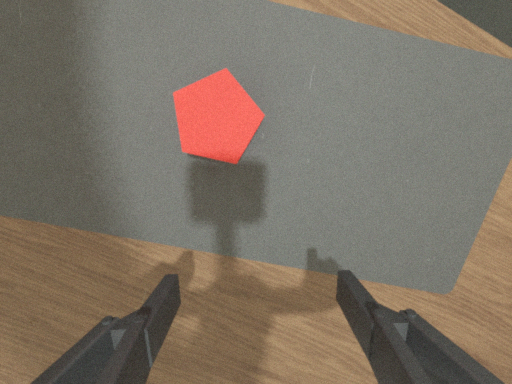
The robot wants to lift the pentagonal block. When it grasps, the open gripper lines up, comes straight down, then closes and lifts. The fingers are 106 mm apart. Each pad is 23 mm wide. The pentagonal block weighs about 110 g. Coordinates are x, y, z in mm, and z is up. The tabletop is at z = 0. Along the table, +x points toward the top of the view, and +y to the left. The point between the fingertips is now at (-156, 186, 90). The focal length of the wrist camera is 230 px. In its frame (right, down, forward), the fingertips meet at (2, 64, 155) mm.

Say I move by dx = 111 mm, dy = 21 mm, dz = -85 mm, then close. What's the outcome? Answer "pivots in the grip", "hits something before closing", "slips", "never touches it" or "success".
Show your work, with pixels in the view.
Open fingertips: (176, 124) and (291, 122)
Their height above the table: 5 mm
Way in: clear.
The fingers overlap it by 31 mm from their tips.
Width at the pads: 68 mm
Once gripped, the pads press on it head-on.
Weight: about 110 g
Center of mass: (219, 121), 4 mm horizontally from the middle of where it's gripped
The pads can hold that.
Answer: success

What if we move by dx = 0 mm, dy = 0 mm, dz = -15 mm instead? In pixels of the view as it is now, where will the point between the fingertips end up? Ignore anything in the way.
(257, 274)

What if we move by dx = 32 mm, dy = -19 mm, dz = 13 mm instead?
(291, 252)
